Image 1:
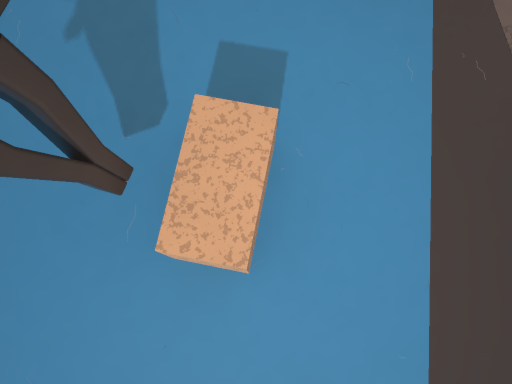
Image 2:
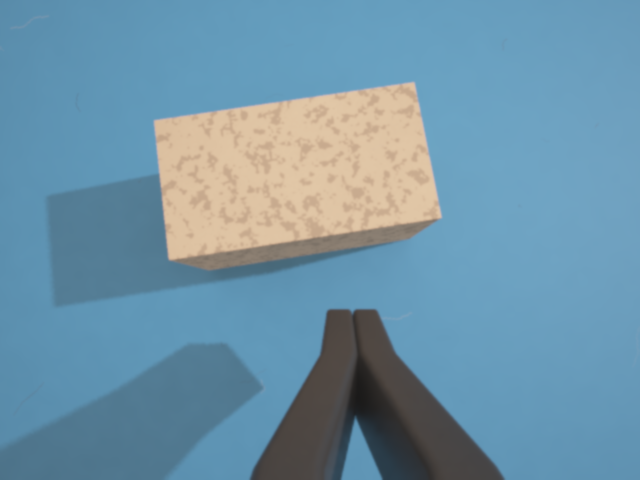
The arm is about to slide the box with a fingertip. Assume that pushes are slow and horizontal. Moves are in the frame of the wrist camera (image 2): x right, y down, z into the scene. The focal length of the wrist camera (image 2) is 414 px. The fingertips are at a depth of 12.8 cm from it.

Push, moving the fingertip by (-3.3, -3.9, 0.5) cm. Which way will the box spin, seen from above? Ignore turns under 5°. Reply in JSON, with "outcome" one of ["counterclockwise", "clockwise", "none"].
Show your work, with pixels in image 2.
The push goes from (351, 342) to (248, 215).
In image 2, it goes mostly up.
The center of mass is at (299, 187). Projected to the push's height, it's at (297, 176).
The push's line passes left of the center of mass.
Pushing up, left of the center of mass, turns it clockwise.
Answer: {"outcome": "clockwise"}

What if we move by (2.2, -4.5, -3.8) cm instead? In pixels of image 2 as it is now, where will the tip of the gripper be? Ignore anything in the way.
(463, 178)

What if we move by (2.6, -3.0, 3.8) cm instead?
(408, 244)

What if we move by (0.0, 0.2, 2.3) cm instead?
(346, 333)

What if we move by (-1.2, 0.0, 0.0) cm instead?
(312, 342)

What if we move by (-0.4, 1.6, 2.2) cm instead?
(334, 372)
